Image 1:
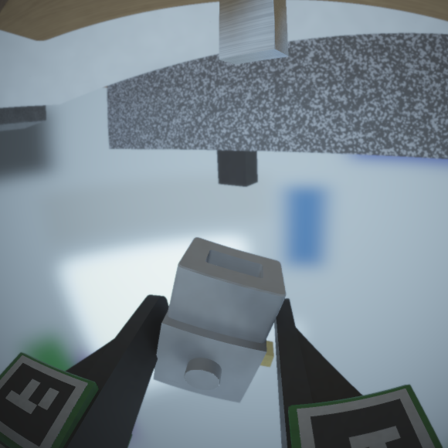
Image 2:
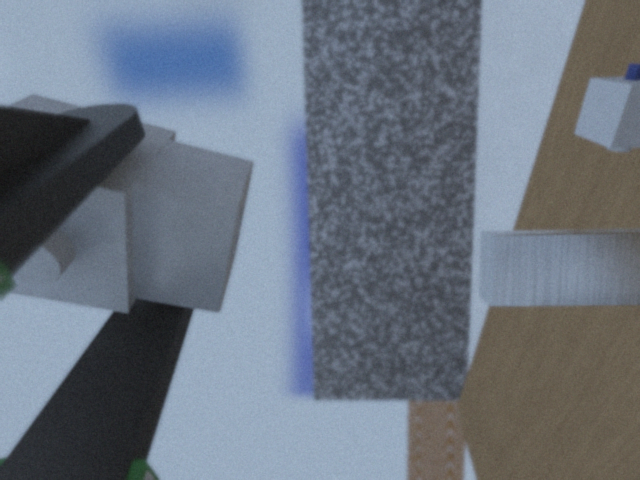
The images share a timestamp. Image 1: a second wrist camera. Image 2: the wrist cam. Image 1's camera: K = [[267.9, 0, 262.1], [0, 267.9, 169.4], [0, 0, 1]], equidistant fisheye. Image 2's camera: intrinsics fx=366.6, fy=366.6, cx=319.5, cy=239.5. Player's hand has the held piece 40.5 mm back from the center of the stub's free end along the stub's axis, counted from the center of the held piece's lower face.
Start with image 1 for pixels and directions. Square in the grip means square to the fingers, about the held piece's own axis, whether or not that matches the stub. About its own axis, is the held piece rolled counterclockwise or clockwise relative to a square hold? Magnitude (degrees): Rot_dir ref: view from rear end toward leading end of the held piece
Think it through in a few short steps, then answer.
Across its leading end, its midline runs from [186, 248] to [283, 276]
Square in the fingers, that would run from [186, 248] to [283, 276]
So it's rolled about 0°
So: 0°

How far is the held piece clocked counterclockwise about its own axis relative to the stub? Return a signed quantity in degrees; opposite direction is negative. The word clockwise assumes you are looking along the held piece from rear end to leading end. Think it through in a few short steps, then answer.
Across its leading end, its midline runs from [186, 248] to [283, 276]
Matched to the stub, that would run from [198, 241] to [279, 287]
So it's rolled about 29° clockwise
So: -29

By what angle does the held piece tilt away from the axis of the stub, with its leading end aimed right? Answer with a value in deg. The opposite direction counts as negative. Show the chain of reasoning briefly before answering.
Leading end at [235, 263]
30 mm back along its center line: [206, 354]
If it were straight, that would be at [243, 356]
The difference has a component of 36.9 px left
At about 3.79 px/mm, that's 36.9 / 3.79 = 9.7 mm
Its rear end leans asin(9.7 / 30) = 19° that way, so its leading end points right
So: 19

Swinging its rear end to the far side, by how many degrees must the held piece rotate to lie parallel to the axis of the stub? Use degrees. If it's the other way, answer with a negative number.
1

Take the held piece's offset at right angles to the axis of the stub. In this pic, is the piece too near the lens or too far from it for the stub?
Too far

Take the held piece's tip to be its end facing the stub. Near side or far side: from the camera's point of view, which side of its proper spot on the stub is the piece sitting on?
Far side

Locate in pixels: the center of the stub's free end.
[253, 57]

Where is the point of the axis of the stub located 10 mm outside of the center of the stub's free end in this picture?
[254, 112]

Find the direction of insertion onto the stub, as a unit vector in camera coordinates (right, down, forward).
[-0.02, -0.99, -0.16]

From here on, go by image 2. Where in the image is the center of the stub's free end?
[486, 267]

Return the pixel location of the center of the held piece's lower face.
[237, 237]

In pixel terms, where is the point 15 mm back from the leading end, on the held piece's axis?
[142, 216]

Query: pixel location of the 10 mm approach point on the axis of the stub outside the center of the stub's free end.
[423, 268]

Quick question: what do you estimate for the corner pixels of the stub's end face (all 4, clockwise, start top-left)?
[480, 231], [494, 234], [492, 306], [478, 297]

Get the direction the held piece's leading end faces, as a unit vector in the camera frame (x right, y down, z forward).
[0.96, 0.22, 0.18]

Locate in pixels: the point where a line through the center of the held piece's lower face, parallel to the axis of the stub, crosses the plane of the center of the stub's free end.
[487, 232]

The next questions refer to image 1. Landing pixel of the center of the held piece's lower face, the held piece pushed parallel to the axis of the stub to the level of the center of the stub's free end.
[227, 62]

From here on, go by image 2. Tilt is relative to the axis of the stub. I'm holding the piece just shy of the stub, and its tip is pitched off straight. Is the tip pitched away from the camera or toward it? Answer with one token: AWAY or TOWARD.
AWAY

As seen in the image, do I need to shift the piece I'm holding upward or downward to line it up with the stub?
downward
